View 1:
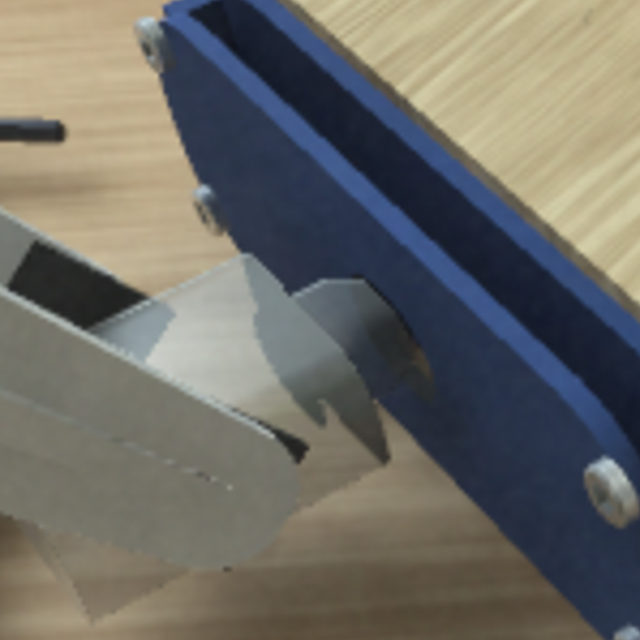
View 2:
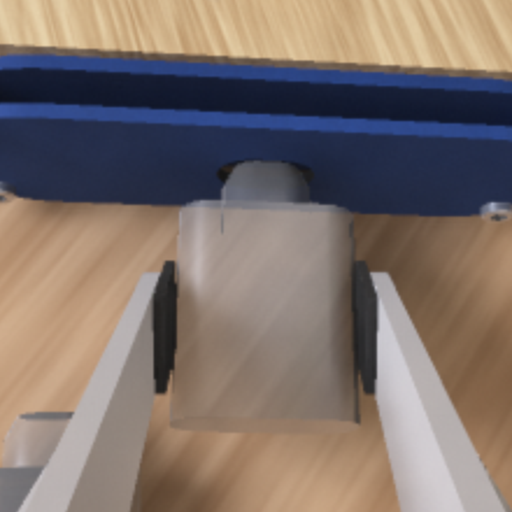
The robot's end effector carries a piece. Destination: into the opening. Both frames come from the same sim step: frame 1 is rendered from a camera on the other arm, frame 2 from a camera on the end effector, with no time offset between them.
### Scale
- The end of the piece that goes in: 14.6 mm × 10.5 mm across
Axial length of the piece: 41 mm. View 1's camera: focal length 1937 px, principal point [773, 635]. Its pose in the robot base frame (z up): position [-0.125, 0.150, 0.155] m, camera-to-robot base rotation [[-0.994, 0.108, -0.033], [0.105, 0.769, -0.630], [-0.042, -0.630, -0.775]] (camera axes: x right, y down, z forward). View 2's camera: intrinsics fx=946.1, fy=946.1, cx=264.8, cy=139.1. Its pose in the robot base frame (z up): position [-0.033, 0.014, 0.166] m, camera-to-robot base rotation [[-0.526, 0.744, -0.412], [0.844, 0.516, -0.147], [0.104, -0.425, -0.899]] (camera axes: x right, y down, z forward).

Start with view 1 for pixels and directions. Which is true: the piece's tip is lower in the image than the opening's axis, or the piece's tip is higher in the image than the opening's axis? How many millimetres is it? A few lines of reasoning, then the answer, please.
Tip at [386, 321], opening at [392, 337]
Gap along the axis ≈ 0.2 mm
Pushed straight in, it lands at [387, 320]
Its miss has a component of 17.2 px up in the image
Scale that way ≈ 9.79 px/mm
Offset = 17.2 / 9.79 = 1.8 mm
=> higher, 1.8 mm
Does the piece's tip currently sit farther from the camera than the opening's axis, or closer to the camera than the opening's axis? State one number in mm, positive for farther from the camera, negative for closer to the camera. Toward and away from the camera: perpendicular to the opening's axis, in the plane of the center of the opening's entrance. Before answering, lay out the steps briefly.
View 1: tip at [386, 321], opening at [392, 337]
View 2: tip at [266, 170], opening at [265, 175]
Let g be the gap along the axis, d the offset away from view 1's camera, and s the offset downward in view 1
s ≈ -1.8 mm
In view 1 it looks -0.2 mm out along the axis: 0.96 g + 0.27 d = -0.2
In view 2 it looks 0.2 mm across the axis (right is positive): -0.81 d + 0.59 s = 0.2
Solving: g = 0.2 mm, d = -1.6 mm
=> -1.6
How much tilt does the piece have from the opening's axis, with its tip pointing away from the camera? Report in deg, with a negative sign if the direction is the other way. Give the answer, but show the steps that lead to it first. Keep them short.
If it were straight, the piece would be seen about 74° from end-on
It's seen about 75° from end-on
Its rear end leans 75 - 74 = 1° farther from the camera, so its tip points closer to the camera
=> -1
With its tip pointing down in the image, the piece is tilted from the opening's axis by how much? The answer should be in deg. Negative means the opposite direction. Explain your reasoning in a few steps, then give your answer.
Tip at [386, 321]
10 mm back along its center line: [301, 364]
If it were straight, that would be at [302, 364]
The difference has a component of 0.2 px down in the image
At about 10.02 px/mm, that's 0.2 / 10.02 = 0.0 mm
Its rear end leans asin(0.0 / 10) = 0° that way
=> 0
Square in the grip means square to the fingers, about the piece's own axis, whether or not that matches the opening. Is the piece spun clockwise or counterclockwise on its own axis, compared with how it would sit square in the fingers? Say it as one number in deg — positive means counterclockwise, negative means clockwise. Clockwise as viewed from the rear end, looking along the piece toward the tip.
-6
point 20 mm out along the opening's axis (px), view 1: [223, 424]
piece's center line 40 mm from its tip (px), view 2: [264, 416]
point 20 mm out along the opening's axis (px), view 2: [265, 289]
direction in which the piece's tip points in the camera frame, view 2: [0.01, -0.91, 0.42]
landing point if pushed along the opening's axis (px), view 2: [266, 169]
